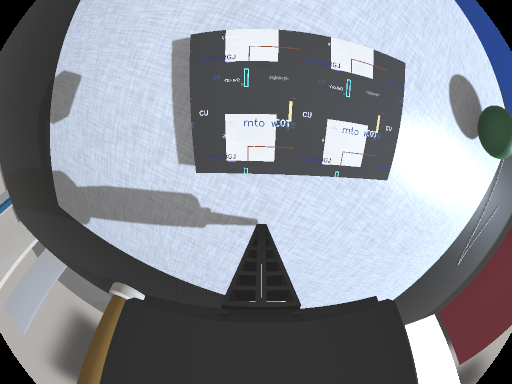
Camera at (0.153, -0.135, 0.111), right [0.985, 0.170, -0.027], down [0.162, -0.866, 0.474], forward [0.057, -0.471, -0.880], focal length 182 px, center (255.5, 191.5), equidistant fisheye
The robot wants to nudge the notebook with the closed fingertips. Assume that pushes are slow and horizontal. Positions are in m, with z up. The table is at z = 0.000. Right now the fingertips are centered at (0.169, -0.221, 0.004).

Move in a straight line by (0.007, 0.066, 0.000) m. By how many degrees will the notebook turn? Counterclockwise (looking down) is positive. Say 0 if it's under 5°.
0

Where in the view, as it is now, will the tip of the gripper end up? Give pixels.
(292, 141)

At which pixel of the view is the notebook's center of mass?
(307, 104)
